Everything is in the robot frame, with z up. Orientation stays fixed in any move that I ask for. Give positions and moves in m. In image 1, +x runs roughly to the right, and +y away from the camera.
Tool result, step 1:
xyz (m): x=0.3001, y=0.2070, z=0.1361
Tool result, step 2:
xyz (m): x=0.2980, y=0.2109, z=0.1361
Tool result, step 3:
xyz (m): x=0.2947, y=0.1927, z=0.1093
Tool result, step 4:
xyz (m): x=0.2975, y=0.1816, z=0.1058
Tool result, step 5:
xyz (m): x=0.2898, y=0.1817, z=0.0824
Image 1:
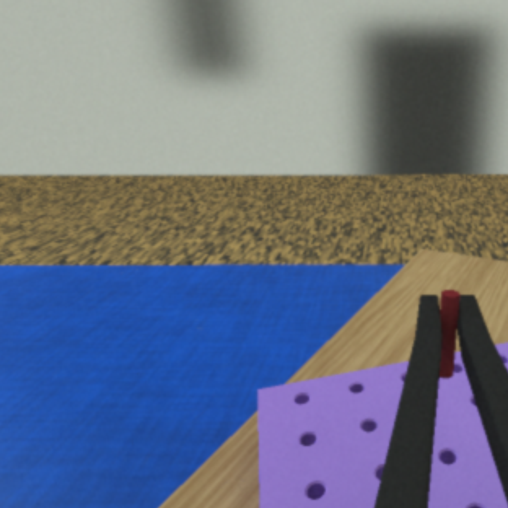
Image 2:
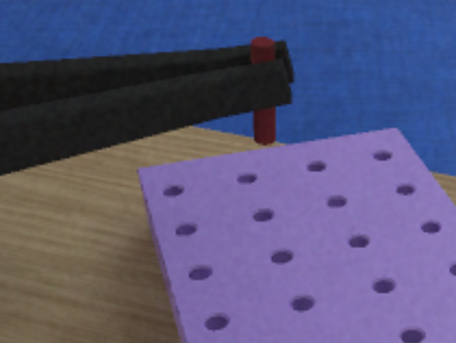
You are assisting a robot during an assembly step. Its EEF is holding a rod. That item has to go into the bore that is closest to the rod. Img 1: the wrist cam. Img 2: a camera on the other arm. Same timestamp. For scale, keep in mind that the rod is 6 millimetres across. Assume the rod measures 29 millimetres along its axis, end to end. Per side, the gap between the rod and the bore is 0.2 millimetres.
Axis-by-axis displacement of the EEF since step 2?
x=-0.0082, y=-0.0292, z=-0.0537
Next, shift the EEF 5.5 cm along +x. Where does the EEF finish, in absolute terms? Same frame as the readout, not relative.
x=0.3448, y=0.1817, z=0.0824
